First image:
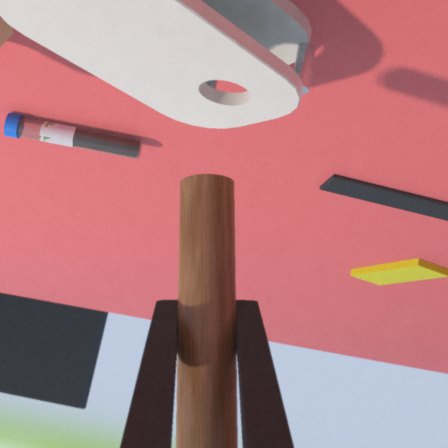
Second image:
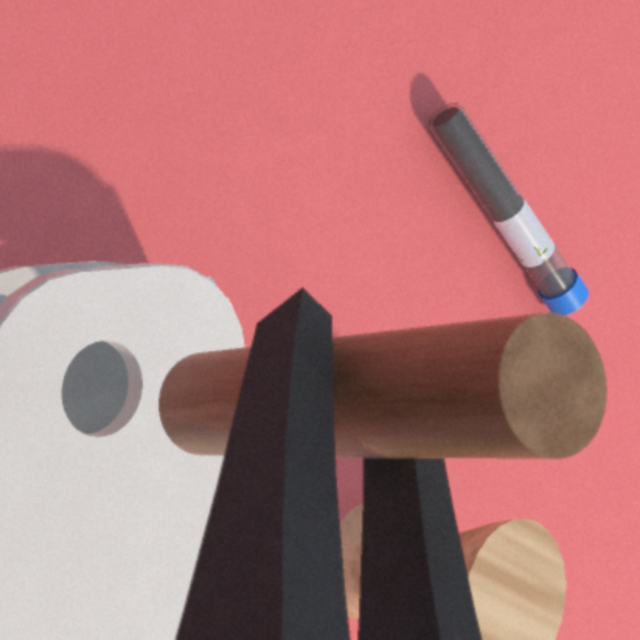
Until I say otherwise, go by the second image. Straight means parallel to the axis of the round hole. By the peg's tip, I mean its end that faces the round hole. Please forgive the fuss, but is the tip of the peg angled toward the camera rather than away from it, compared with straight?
No
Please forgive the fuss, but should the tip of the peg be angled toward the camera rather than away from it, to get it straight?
Yes
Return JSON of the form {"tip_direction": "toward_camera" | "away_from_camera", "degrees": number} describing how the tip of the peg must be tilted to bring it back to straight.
{"tip_direction": "toward_camera", "degrees": 9.1}
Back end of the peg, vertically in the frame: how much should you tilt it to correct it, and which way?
5.4°, down
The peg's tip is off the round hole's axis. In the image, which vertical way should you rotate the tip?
Up
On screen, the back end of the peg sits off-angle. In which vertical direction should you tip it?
Down
